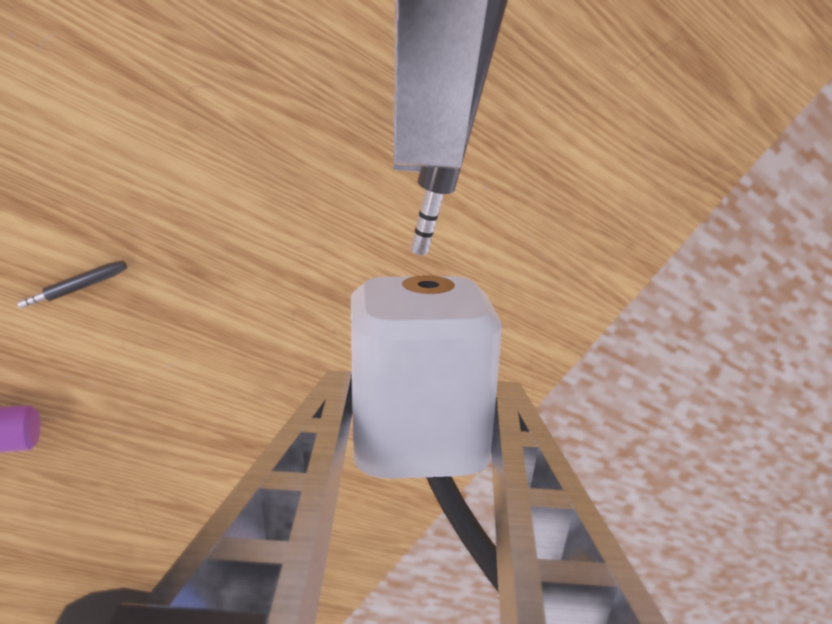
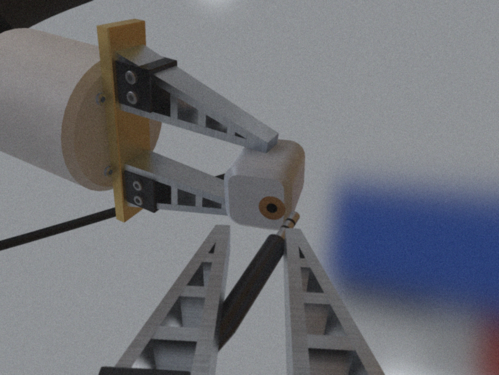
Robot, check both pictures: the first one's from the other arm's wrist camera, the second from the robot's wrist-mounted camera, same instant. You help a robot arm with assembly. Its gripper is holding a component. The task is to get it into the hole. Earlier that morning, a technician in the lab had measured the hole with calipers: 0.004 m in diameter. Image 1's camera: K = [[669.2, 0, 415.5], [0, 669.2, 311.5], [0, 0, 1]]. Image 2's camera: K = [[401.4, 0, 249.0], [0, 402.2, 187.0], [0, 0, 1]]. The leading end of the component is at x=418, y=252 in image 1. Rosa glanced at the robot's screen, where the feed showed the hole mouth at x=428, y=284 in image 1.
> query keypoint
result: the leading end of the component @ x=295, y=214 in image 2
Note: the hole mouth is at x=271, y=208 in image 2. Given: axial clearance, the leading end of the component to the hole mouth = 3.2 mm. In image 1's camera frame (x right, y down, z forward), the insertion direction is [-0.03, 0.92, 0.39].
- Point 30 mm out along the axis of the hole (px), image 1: x=434, y=109
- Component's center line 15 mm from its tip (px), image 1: x=437, y=179
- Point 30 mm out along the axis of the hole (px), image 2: x=246, y=263
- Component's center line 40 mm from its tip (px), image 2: x=235, y=308
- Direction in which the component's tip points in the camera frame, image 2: [0.48, -0.58, 0.66]
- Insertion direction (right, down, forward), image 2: [0.28, -0.48, 0.83]
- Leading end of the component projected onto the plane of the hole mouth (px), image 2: x=297, y=209
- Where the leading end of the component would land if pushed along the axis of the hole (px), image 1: x=418, y=268
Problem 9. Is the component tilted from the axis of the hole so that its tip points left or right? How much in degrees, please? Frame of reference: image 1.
Left, 11°
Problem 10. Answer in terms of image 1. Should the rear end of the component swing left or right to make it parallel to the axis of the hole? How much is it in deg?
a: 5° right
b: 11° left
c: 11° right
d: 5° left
b
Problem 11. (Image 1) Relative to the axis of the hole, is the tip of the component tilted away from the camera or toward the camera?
Away
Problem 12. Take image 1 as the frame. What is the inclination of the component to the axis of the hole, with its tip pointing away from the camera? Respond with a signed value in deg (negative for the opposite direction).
12
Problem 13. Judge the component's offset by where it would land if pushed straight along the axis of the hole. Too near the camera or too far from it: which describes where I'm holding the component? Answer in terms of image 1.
Too far from it.
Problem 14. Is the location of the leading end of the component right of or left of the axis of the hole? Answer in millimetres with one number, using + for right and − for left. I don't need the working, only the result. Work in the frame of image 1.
-2
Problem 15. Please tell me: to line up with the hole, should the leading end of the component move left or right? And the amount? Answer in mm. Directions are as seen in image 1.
Right, 2 mm
